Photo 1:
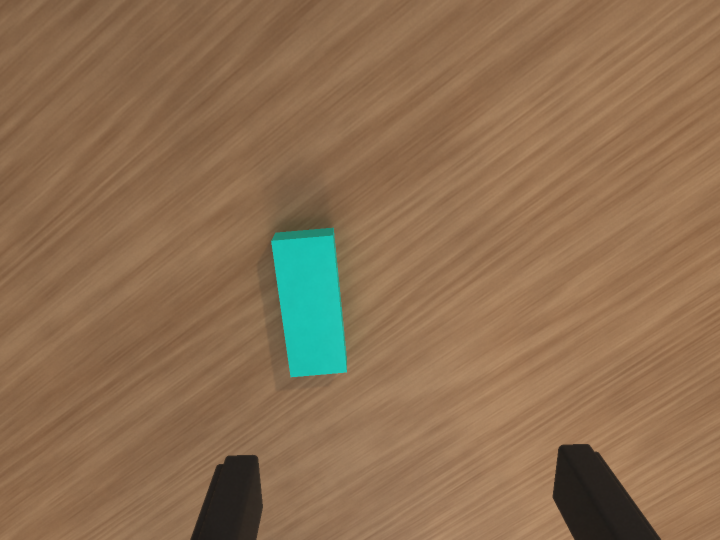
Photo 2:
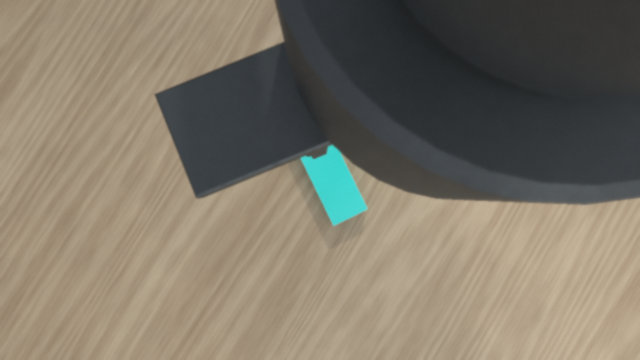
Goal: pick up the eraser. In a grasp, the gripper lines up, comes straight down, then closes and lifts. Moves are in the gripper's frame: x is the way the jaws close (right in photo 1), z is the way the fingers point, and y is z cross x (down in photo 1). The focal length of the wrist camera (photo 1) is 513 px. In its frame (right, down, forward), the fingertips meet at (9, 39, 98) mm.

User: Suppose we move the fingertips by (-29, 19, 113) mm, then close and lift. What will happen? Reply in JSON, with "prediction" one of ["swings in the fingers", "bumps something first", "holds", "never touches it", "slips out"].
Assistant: {"prediction": "holds"}

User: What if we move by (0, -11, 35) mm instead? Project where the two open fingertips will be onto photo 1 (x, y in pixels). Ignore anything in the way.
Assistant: (280, 346) and (504, 339)

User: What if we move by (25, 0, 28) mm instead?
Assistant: (382, 396) and (611, 389)

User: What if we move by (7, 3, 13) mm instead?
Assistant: (304, 450) and (561, 441)

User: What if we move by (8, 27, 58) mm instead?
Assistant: (323, 420) and (500, 415)

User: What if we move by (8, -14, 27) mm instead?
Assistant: (308, 346) and (548, 339)

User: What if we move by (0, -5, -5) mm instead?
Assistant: (254, 480) and (568, 470)

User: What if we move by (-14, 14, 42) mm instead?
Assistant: (237, 417) and (440, 411)
